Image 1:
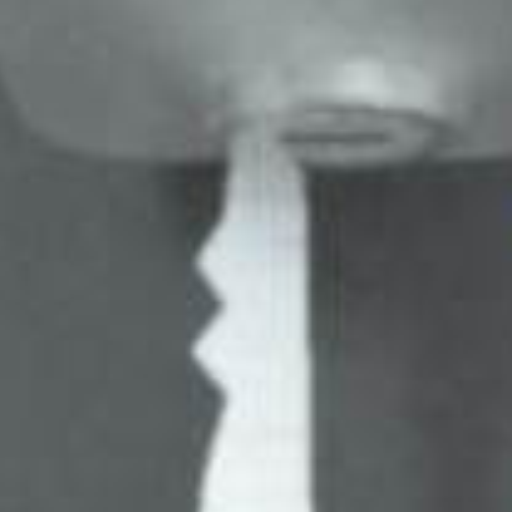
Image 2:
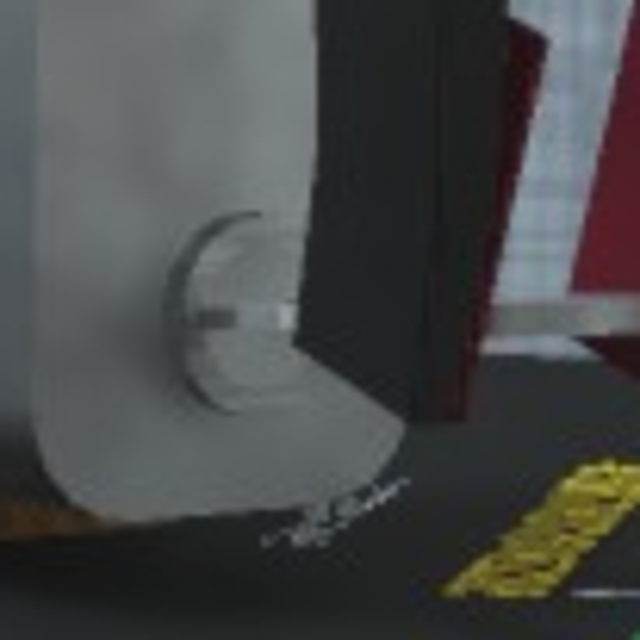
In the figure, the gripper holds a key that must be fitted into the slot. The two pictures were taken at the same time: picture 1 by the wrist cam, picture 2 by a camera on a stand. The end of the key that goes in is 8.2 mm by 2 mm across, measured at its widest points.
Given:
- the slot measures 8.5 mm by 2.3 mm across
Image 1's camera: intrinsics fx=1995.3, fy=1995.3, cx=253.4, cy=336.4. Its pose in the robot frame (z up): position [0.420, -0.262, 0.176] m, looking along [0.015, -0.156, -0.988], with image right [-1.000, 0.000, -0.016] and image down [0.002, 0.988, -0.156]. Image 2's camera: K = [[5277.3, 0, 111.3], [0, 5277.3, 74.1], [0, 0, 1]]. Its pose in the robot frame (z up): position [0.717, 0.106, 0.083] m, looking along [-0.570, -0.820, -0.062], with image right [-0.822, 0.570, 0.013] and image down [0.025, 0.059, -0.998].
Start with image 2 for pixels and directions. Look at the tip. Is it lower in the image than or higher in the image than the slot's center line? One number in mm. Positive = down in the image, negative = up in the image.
0.9
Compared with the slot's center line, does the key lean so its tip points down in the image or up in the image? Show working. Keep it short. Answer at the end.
Tip at [209, 316]
50 mm back along its center line: [547, 316]
If it were straight, that would be at [543, 371]
The difference has a component of 55.1 px up in the image
At about 11.42 px/mm, that's 55.1 / 11.42 = 4.8 mm
Its back end leans asin(4.8 / 50) = 6° that way, so its tip points down in the image
Answer: Down
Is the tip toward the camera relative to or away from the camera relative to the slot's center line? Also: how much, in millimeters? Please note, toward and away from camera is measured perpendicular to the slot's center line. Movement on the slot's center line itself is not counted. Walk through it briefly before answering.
Image 2: tip at [209, 316], slot at [263, 316]
Image 1: tip at [248, 141], slot at [335, 138]
Let g be the gap along the axis, d the offset away from image 2's camera, and s the offset downward in image 2
s ≈ 0.9 mm
In image 2 it looks -5.1 mm out along the axis: 0.6 g + 0.8 d = -5.1
In image 1 it looks 0.1 mm out along the axis: 0.97 g + 0.05 d + 0.25 s = 0.1
Solving: g = 0.2 mm, d = -6.5 mm
Answer: 6.5 mm toward
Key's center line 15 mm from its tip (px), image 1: [249, 332]
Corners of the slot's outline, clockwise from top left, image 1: [279, 134], [392, 134], [390, 142], [279, 142]
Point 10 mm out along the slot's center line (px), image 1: [336, 268]
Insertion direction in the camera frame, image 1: [0.00, -0.99, 0.16]
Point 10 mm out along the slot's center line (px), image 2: [326, 326]
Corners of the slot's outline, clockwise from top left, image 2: [228, 306], [299, 302], [298, 325], [227, 330]
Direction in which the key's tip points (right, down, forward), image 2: [-0.58, 0.04, 0.82]
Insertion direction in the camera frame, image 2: [-0.57, -0.06, 0.82]
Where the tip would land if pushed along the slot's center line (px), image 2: [207, 316]
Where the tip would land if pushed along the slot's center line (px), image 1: [248, 137]
